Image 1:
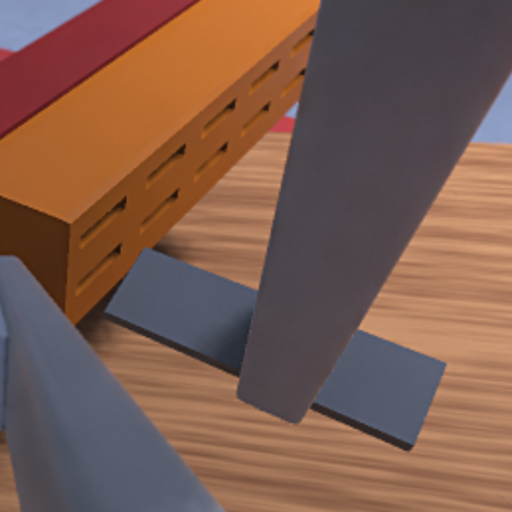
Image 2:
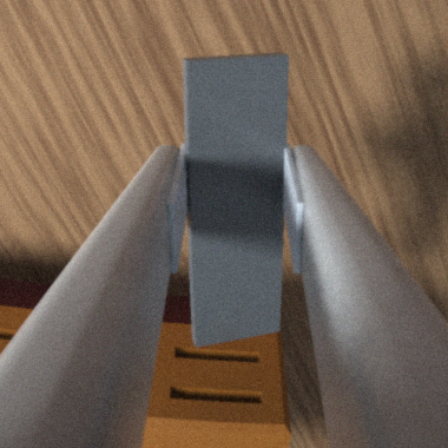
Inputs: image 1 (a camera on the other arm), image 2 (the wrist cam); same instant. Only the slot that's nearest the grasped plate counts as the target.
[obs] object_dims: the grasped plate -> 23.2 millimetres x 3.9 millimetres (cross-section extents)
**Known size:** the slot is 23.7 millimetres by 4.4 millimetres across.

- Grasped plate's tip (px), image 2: [236, 335]
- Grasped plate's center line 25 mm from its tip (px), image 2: [236, 254]
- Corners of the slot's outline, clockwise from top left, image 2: [175, 346], [259, 352], [259, 362], [174, 357]
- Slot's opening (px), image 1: [99, 268]
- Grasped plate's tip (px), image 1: [124, 282]
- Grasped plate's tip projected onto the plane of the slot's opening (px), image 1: [91, 268]
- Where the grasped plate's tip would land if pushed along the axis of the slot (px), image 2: [233, 362]
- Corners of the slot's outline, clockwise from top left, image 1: [77, 284], [121, 241], [120, 254], [76, 296]
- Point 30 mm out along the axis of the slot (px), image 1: [201, 310]
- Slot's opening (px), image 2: [217, 355]
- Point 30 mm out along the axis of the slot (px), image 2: [224, 267]

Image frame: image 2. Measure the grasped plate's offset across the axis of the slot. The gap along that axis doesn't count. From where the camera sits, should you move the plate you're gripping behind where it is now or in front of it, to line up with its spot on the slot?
Behind

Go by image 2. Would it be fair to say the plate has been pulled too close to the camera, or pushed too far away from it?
pulled

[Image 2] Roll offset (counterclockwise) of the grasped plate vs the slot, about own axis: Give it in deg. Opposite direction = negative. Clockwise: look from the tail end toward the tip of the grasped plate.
17

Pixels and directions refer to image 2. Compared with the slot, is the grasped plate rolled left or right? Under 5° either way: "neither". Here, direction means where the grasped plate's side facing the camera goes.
Right
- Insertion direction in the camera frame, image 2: [-0.08, 0.91, 0.40]

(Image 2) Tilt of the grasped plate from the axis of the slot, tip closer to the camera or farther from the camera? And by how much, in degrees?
3° closer

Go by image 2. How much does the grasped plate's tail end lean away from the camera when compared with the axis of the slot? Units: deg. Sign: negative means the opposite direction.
3

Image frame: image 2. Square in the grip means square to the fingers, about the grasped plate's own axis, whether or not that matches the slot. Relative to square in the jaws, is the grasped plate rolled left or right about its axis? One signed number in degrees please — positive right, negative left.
18
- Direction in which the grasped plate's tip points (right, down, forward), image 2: [0.00, 0.94, 0.34]
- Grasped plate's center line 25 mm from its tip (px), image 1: [215, 319]
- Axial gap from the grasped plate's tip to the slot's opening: 10 mm

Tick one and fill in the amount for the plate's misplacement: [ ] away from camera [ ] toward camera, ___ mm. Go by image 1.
Toward camera, 5 mm
